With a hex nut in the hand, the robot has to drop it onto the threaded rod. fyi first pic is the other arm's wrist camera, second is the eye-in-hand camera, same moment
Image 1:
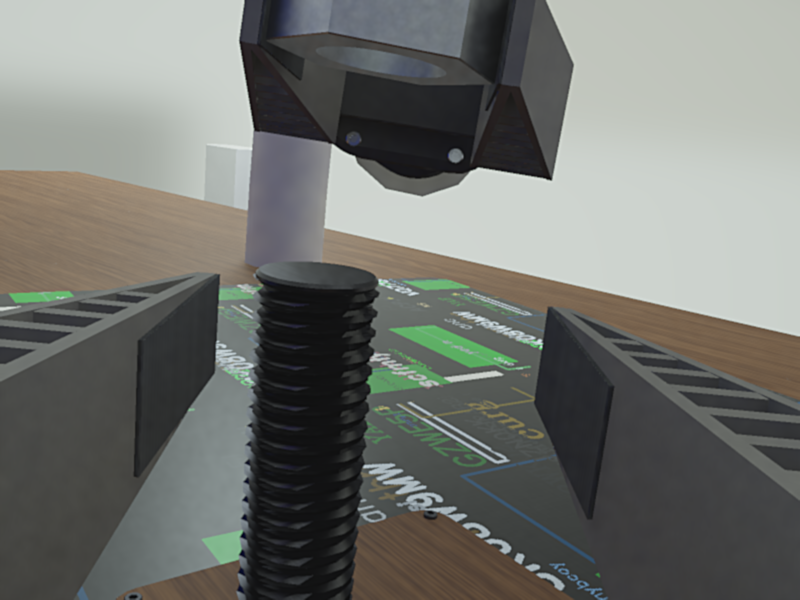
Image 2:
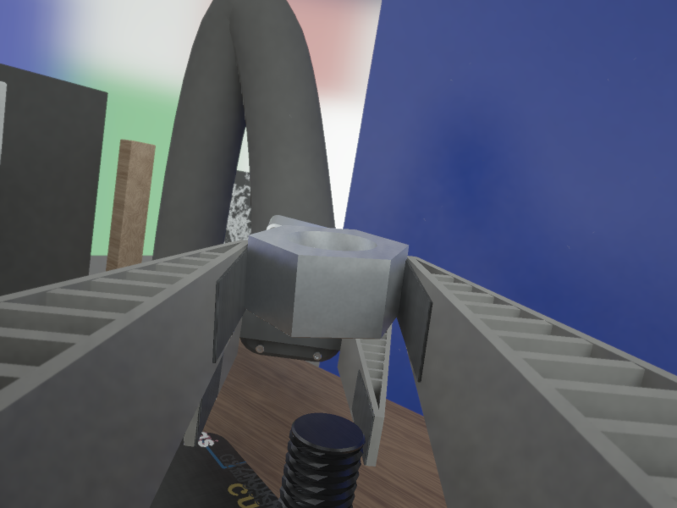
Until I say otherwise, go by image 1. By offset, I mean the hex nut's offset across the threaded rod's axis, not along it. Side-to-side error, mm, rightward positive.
9 mm
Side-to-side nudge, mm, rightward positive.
-9 mm
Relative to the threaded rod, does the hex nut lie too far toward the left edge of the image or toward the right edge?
It lies too far toward the right edge.
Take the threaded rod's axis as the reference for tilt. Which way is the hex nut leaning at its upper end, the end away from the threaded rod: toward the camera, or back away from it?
Back away from it
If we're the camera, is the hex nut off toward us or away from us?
away from us
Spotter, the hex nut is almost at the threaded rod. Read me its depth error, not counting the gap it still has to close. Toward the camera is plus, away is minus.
-9 mm
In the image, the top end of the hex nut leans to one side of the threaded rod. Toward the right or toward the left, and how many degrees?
Toward the right, 5°
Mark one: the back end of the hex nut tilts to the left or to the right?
right
